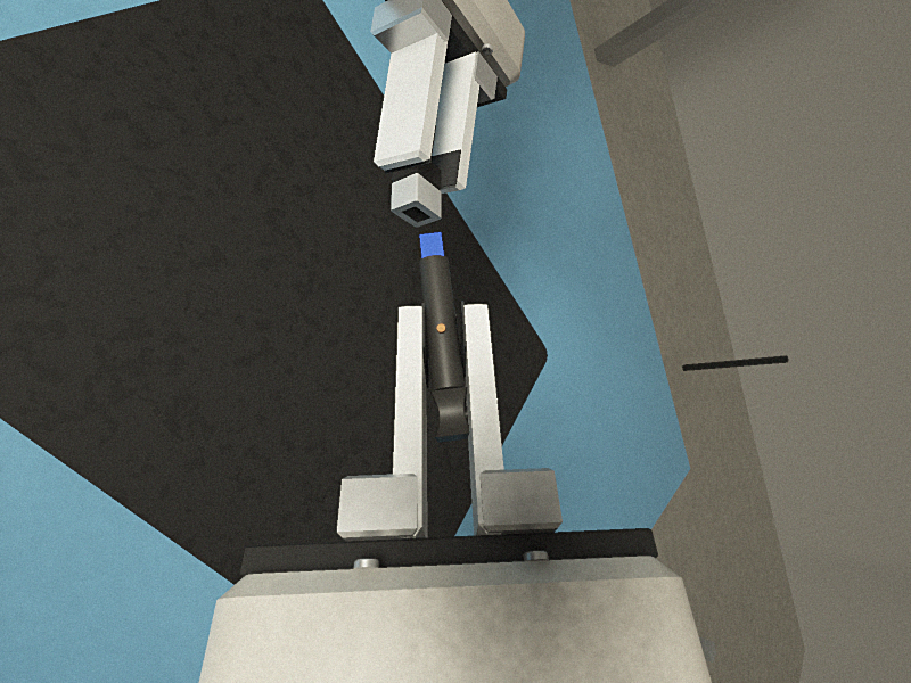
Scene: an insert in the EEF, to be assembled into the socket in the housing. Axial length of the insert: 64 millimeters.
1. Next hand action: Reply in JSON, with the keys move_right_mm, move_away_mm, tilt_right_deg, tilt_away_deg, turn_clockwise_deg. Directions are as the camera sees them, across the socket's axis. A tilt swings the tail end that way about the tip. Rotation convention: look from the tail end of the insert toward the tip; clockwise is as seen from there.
{"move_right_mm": -5.5, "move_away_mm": 28.8, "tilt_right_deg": -6, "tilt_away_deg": 5, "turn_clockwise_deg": -32}
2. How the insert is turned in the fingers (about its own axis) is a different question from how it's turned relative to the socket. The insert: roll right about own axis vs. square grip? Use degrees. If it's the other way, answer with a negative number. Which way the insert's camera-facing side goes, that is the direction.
-2.2
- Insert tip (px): (431, 241)
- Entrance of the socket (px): (416, 214)
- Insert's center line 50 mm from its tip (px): (449, 390)
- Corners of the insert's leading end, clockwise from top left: (420, 234), (440, 232), (442, 247), (422, 249)
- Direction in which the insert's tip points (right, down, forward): [-0.12, -0.94, 0.31]
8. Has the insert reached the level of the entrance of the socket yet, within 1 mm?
No
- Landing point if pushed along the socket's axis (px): (432, 172)
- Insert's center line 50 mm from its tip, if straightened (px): (429, 393)
